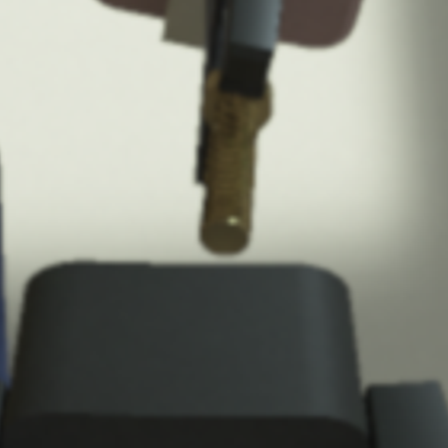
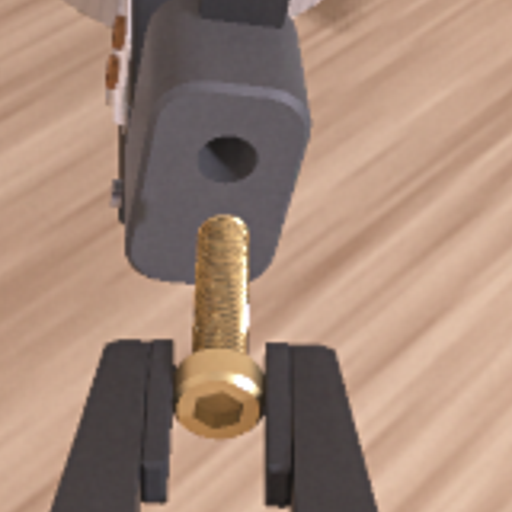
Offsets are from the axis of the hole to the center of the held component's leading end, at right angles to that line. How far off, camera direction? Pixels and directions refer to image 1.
0.6 mm too far from the camera.
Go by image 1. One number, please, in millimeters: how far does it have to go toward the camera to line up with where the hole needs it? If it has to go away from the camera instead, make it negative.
+0.6 mm
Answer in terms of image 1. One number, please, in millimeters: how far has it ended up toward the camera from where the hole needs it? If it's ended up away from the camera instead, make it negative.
-0.6 mm
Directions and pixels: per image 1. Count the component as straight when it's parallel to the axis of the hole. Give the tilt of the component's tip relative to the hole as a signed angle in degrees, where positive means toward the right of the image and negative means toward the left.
-5°
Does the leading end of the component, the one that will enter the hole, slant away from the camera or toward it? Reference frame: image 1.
toward
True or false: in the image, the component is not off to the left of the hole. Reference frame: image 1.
False
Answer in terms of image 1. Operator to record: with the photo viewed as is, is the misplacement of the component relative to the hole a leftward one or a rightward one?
Leftward
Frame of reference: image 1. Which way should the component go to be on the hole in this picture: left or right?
right
